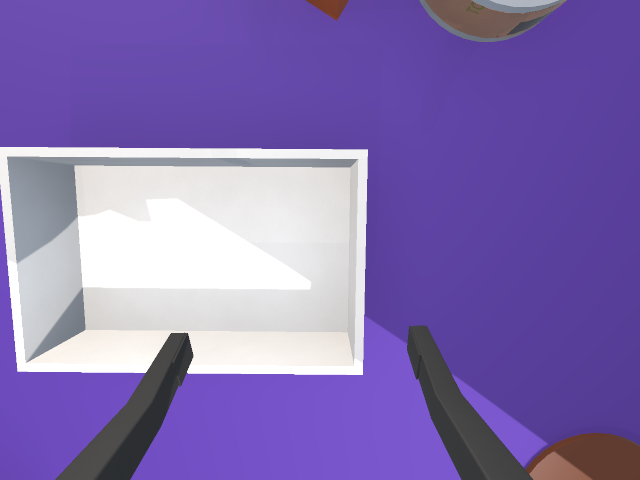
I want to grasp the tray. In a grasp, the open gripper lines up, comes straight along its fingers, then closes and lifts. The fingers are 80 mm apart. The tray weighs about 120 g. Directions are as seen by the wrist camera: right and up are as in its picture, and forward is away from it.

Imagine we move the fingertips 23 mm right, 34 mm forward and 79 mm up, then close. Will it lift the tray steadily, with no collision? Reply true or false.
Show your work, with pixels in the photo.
Open fingertips: (266, 152) and (439, 146)
Their height above the table: 32 mm
Way in: a finger hits the tray at (262, 158).
Answer: false
